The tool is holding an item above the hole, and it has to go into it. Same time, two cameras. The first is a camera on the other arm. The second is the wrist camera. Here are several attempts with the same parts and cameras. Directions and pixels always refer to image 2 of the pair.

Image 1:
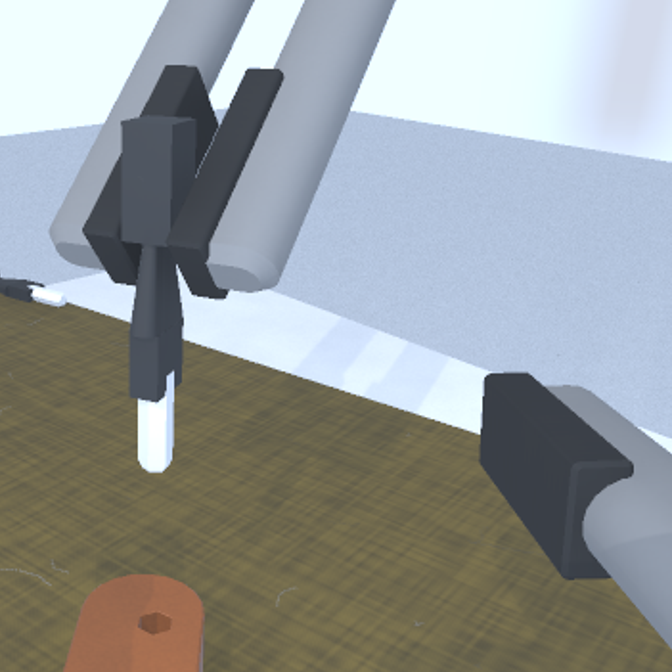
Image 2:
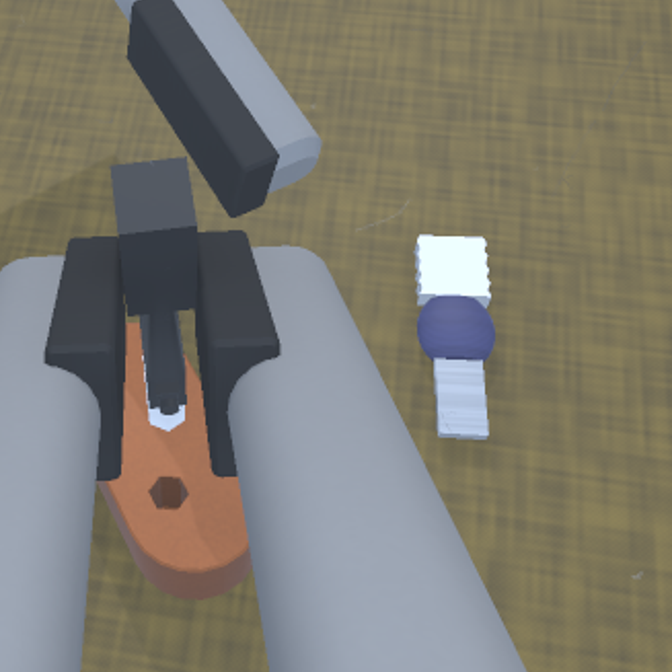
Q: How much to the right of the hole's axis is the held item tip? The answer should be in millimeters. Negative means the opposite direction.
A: 1
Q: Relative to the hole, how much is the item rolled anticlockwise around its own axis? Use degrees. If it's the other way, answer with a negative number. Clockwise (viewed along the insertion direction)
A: -19.0
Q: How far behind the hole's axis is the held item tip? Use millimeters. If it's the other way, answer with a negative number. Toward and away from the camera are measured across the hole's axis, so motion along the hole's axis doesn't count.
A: -1
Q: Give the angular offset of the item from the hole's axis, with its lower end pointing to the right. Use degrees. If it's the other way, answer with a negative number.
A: -0.3
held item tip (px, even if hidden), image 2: (166, 416)
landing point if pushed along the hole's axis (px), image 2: (172, 500)
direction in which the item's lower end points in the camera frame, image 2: [0.10, 0.48, 0.87]
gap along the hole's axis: 29 mm

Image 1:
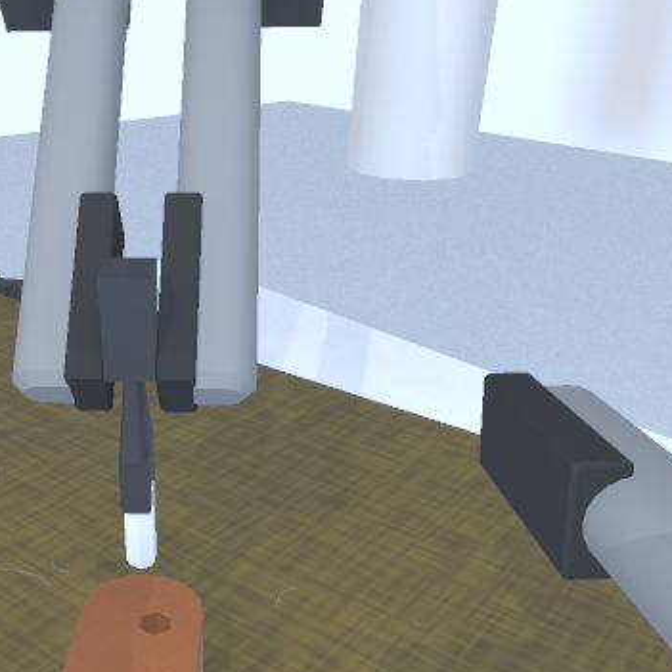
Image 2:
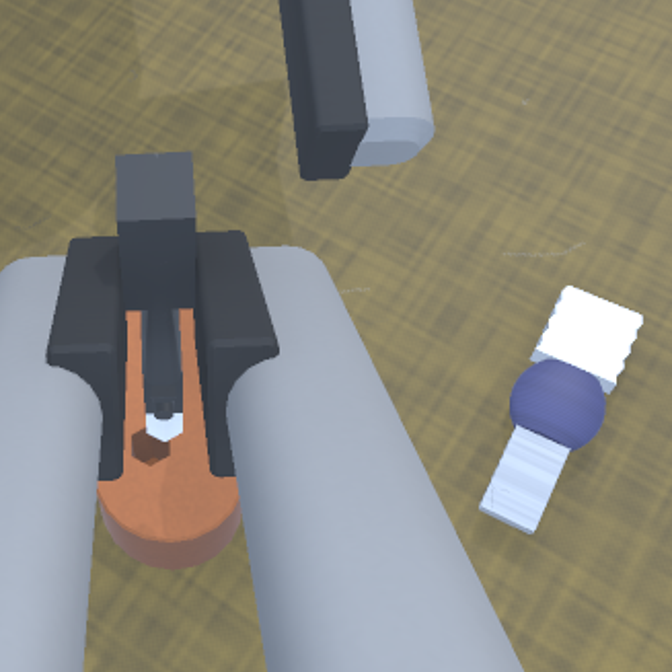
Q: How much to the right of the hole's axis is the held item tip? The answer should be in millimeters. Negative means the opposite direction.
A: 2
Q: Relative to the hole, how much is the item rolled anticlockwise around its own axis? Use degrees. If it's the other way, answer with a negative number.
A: 1.5
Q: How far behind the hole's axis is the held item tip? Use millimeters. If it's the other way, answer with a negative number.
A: -2
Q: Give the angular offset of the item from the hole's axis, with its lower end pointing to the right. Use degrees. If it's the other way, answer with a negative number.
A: -1.4
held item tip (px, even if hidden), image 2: (164, 428)
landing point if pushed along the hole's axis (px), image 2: (167, 458)
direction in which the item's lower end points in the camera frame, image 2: [0.08, 0.53, 0.85]
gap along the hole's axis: 11 mm

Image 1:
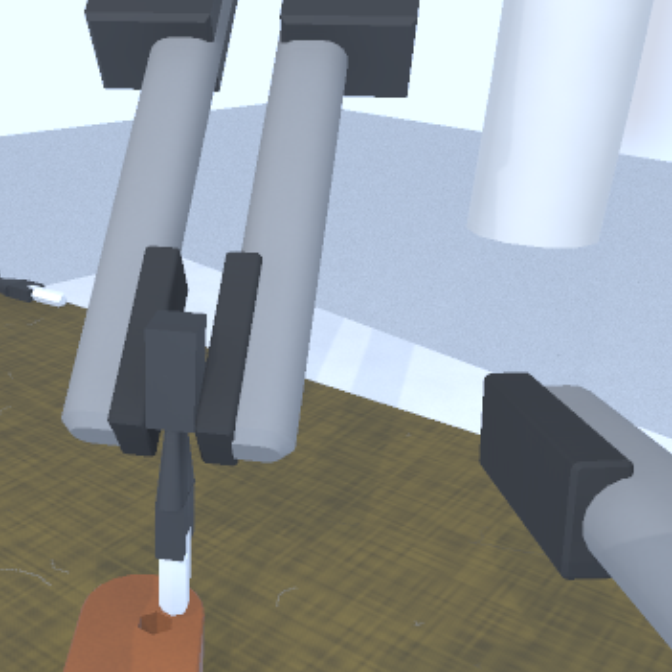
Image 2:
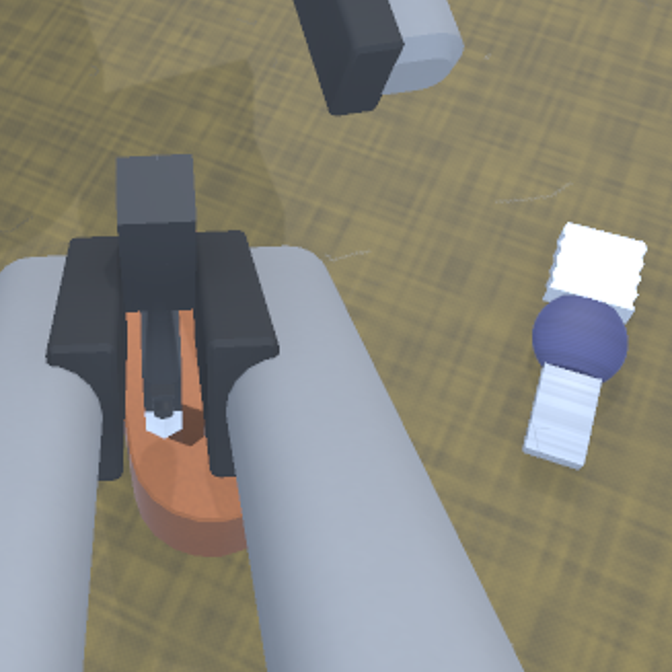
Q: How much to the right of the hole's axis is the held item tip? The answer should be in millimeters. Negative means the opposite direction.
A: -3
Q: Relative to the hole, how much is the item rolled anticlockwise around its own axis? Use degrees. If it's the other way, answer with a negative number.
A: -7.0
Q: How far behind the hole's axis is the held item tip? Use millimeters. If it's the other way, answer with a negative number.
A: -1
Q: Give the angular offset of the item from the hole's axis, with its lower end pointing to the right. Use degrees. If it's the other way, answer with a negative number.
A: 0.0
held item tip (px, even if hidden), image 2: (163, 424)
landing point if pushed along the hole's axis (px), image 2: (164, 433)
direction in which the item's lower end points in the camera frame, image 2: [0.08, 0.51, 0.85]
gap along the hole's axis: 3 mm

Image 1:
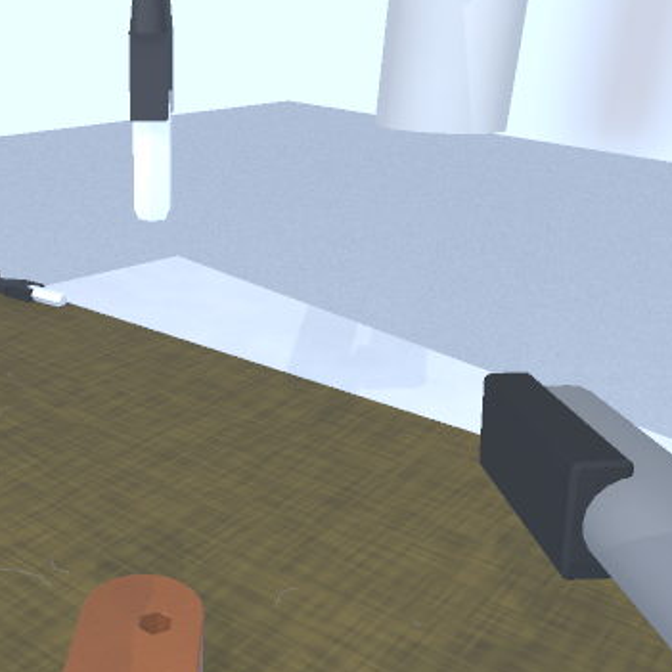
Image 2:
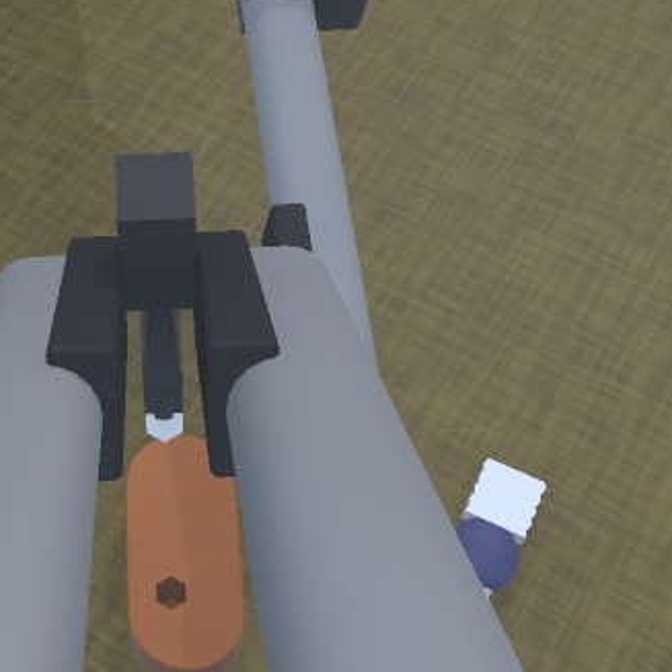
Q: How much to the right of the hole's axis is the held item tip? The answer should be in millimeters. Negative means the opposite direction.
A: 0
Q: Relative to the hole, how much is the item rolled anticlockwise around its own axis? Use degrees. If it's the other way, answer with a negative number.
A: 0.0
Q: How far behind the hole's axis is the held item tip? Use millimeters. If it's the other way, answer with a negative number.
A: 0
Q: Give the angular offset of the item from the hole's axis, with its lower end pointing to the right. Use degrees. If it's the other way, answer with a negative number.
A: 0.0
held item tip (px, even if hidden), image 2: (164, 428)
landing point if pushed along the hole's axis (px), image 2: (171, 592)
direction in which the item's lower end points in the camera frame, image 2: [0.08, 0.53, 0.85]
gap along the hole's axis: 68 mm
